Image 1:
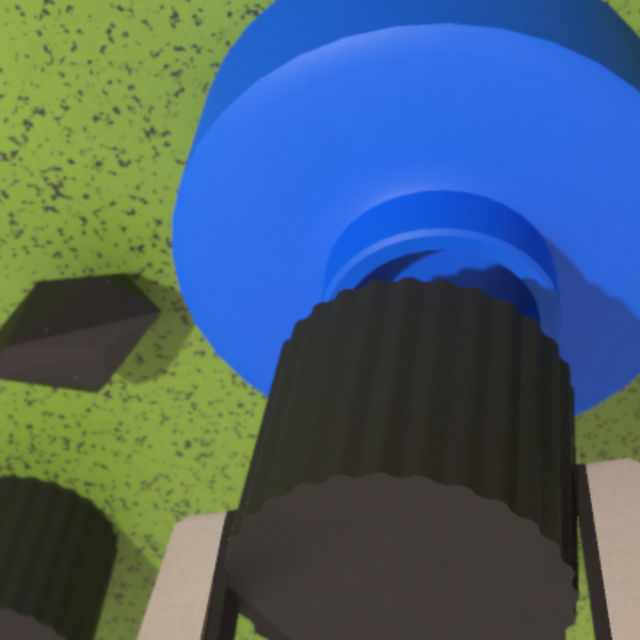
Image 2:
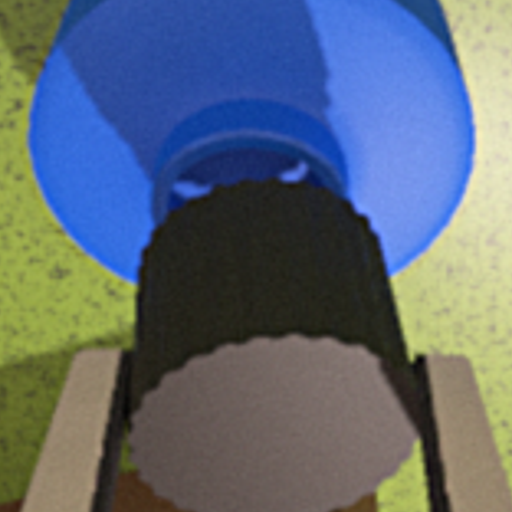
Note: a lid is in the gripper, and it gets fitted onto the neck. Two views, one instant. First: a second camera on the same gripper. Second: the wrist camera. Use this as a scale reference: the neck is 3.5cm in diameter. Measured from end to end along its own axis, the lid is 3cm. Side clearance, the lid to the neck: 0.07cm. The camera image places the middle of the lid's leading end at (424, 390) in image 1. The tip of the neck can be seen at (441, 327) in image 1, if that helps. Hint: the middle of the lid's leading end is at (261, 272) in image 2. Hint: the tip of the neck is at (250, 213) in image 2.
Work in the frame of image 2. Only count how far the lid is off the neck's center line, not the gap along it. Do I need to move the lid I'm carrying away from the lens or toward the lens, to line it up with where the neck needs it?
I need to move it toward the lens.
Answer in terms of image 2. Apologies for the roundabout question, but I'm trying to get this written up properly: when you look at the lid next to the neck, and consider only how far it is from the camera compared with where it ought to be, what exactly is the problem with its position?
It's too far from the camera
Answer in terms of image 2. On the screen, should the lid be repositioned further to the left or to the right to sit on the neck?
It should be repositioned further to the left.
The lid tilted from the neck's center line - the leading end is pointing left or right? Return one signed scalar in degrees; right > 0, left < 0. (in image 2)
-5
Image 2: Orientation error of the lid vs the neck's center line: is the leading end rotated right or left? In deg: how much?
left, 5°
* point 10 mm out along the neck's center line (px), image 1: (441, 378)
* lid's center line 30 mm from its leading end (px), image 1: (399, 589)
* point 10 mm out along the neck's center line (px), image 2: (247, 255)
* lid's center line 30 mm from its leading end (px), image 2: (277, 435)
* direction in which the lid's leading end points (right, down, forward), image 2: [-0.09, -0.53, 0.84]
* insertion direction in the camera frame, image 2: [0.00, -0.53, 0.85]
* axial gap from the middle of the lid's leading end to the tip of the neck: 13 mm
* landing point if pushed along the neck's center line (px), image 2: (263, 217)
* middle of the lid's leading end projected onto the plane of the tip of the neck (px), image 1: (424, 325)
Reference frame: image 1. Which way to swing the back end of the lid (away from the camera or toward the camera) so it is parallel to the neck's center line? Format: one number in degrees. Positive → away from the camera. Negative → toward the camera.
-1
